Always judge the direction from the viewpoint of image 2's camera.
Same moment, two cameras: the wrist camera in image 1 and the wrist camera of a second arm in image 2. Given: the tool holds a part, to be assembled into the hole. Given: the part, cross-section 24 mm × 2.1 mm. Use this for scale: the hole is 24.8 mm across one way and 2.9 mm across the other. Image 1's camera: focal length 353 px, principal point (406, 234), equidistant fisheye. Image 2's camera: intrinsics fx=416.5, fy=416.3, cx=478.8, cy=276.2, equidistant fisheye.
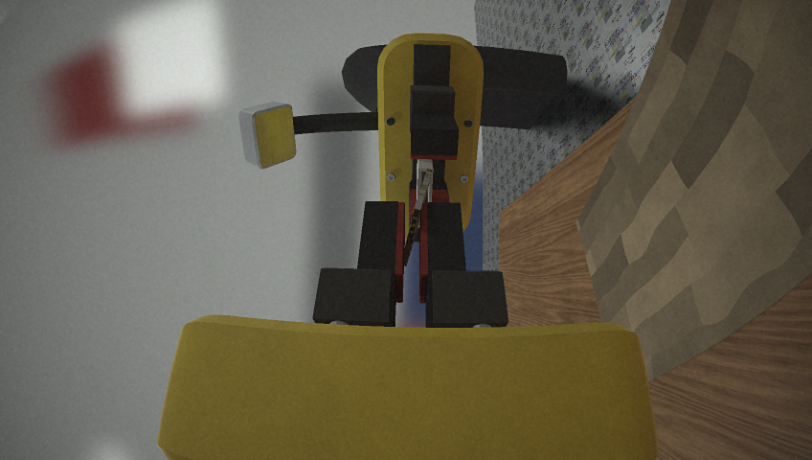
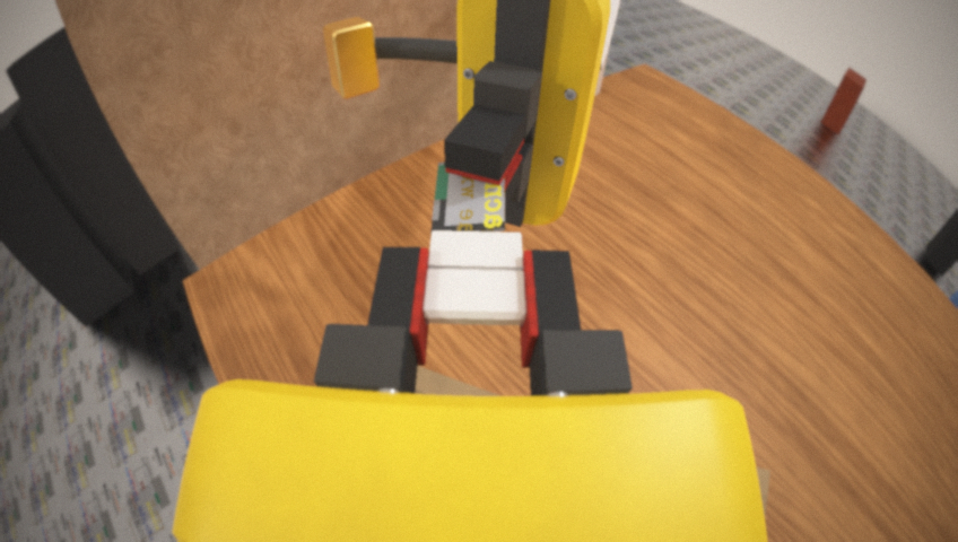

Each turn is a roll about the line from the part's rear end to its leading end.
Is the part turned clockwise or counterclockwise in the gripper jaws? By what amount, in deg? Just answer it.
Counterclockwise, 11°
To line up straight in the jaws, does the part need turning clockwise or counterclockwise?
Clockwise
